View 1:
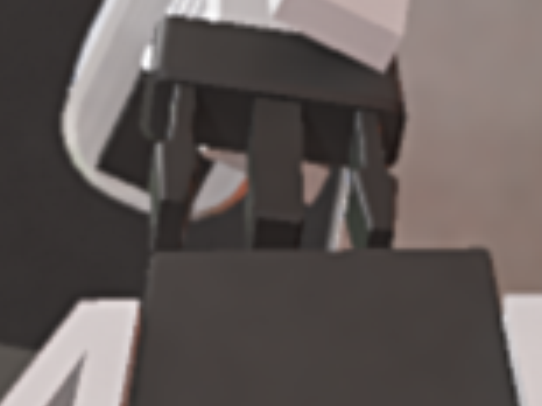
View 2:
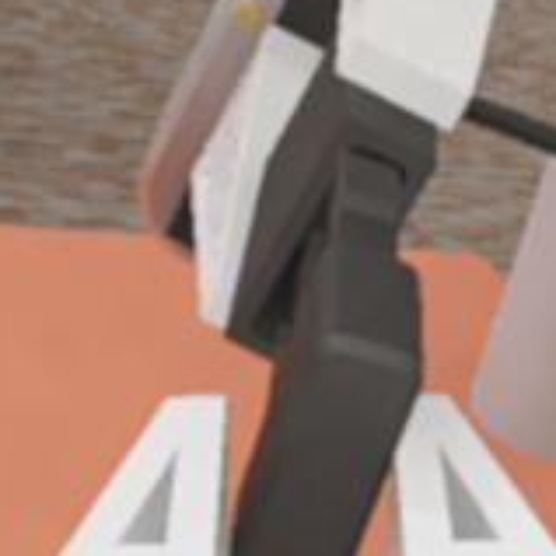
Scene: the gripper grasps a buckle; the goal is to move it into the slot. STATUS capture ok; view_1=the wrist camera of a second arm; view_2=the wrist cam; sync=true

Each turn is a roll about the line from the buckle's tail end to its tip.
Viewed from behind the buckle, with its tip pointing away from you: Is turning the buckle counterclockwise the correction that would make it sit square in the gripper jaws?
yes
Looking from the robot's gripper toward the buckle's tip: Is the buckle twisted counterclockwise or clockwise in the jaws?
clockwise
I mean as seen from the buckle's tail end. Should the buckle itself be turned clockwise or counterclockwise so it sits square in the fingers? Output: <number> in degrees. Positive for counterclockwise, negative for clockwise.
18
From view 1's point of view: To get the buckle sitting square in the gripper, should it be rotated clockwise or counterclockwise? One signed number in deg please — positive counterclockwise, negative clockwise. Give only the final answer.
-18
